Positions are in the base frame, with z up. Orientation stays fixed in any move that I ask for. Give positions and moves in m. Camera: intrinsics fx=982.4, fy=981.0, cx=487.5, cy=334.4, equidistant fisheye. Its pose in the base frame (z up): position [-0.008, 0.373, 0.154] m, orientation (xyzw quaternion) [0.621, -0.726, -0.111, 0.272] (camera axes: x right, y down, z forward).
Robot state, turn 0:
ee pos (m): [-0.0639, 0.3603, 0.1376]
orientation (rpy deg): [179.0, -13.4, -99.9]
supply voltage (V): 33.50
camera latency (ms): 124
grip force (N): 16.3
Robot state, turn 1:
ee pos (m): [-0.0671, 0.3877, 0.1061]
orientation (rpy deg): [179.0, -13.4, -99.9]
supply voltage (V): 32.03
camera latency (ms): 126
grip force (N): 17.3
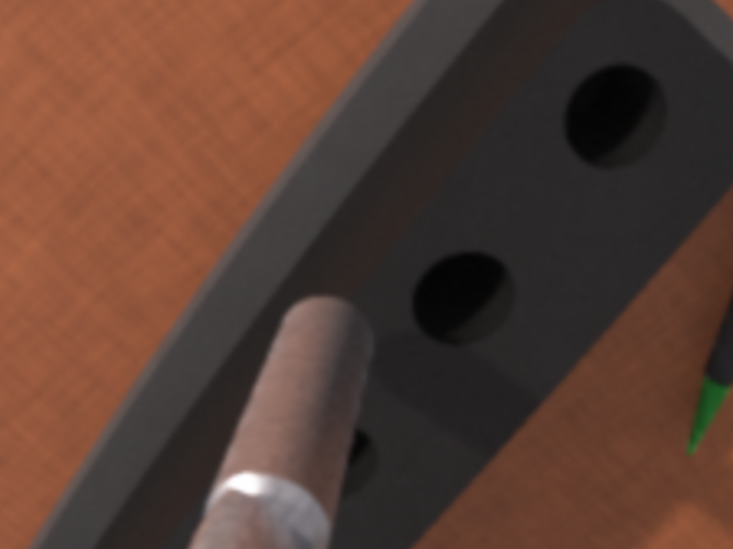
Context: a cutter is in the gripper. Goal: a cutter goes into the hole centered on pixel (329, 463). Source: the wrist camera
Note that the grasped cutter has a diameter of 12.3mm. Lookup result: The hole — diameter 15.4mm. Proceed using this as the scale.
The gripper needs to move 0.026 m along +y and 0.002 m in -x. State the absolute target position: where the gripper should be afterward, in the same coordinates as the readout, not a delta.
[-0.0691, 0.4137, 0.1061]
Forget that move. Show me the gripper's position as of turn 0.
[-0.0639, 0.3603, 0.1376]
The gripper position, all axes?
[-0.0671, 0.3877, 0.1061]
